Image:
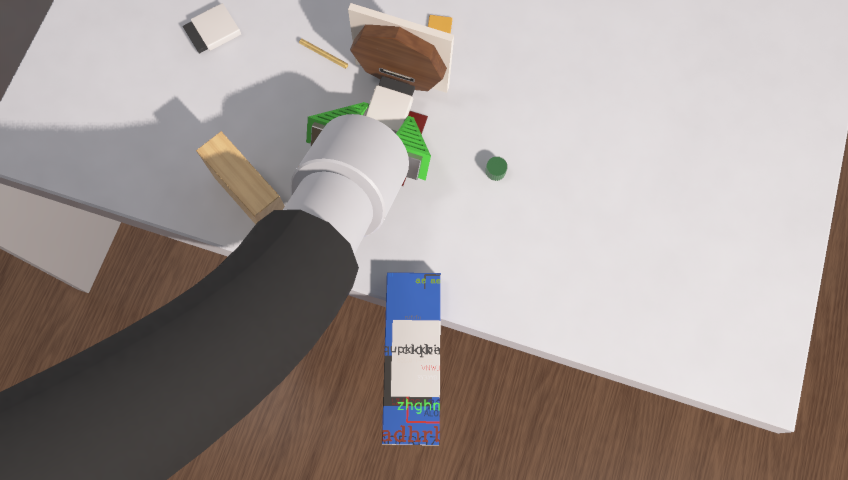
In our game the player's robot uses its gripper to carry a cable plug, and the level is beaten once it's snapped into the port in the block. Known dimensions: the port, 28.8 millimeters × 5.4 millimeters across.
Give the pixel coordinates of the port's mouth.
x=396, y=75
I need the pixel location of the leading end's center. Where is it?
x=398, y=81
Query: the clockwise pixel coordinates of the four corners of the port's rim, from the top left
x=379, y=68, x=413, y=78, x=413, y=82, x=379, y=71
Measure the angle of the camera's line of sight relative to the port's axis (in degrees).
64°
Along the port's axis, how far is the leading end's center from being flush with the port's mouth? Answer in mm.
3.7 mm
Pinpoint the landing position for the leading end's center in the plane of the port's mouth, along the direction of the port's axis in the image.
x=400, y=77
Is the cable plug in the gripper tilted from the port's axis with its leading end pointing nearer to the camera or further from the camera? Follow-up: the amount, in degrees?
Nearer, 12°
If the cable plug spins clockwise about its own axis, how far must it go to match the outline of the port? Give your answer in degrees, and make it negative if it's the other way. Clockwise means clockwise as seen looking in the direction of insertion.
+1
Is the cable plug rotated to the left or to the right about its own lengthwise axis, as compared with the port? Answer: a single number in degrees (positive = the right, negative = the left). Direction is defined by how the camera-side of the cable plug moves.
-1
